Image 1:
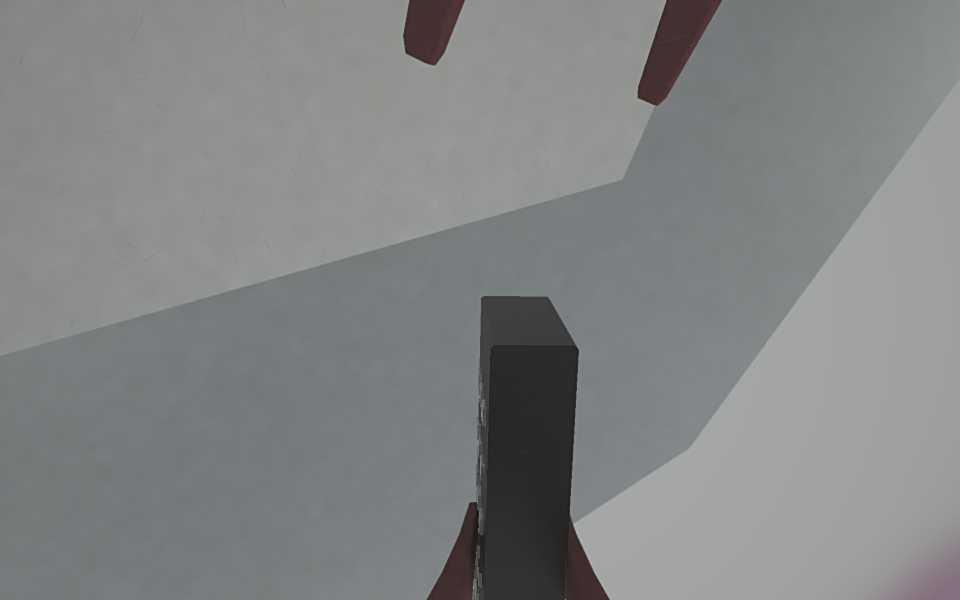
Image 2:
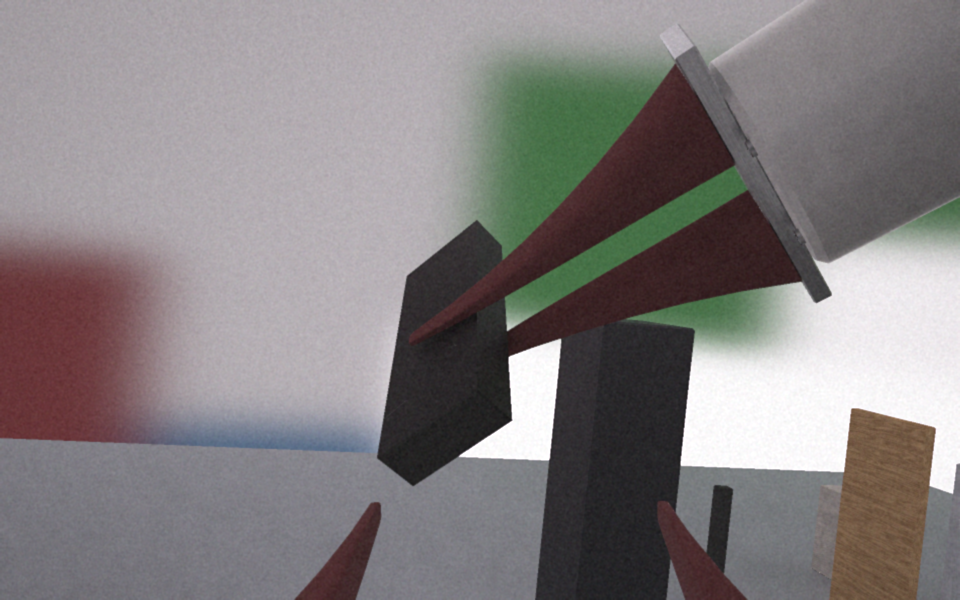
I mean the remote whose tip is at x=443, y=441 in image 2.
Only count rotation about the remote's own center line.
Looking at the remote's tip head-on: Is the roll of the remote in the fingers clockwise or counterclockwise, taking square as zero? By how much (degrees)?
counterclockwise, 5°
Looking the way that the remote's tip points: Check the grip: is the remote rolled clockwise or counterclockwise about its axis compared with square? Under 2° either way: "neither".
clockwise
